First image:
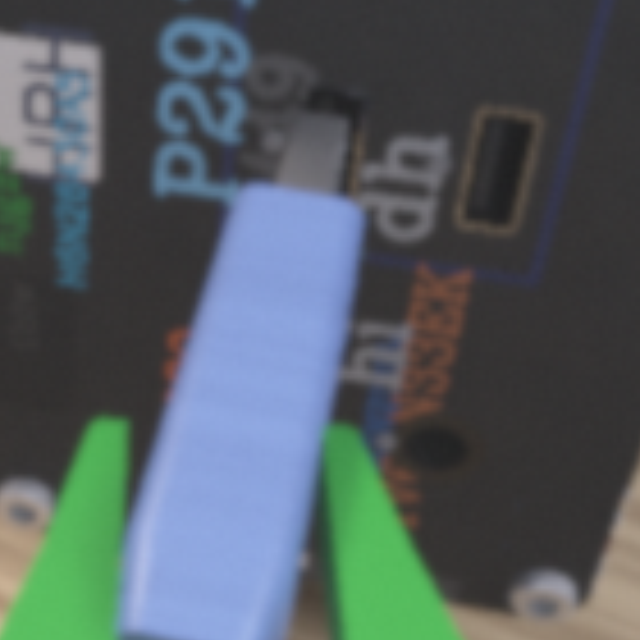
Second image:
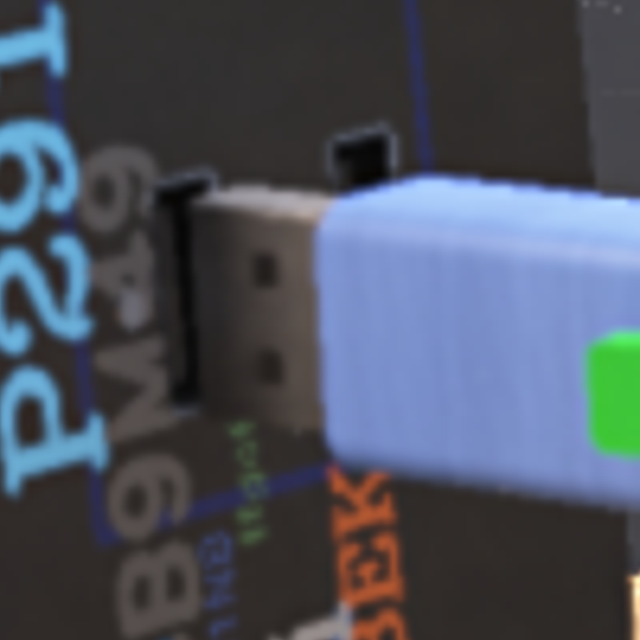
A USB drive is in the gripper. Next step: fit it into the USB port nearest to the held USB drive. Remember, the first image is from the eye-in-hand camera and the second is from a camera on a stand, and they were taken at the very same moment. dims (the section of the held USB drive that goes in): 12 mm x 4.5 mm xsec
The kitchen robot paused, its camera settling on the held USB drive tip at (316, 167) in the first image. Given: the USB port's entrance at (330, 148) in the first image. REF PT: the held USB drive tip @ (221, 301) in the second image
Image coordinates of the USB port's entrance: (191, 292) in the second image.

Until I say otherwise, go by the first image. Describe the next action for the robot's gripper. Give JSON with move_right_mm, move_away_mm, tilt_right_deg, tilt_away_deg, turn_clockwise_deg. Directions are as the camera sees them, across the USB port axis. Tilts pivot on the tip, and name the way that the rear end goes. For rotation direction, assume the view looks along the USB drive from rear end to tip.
{"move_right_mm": 0.9, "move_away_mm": -0.3, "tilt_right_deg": 2, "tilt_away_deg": -4, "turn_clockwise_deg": 0}
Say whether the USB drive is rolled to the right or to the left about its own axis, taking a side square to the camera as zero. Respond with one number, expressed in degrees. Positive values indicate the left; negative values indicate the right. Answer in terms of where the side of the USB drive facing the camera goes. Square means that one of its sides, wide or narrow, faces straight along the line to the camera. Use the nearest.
6
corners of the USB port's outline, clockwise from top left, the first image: (310, 87), (365, 94), (348, 206), (297, 199)
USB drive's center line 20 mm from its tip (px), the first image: (277, 321)
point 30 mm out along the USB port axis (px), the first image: (291, 374)
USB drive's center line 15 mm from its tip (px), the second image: (425, 327)
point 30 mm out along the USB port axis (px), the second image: (619, 307)
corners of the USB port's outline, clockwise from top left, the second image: (150, 188), (209, 173), (232, 395), (173, 412)
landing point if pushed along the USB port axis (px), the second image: (180, 300)
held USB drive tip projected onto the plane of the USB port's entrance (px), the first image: (319, 149)
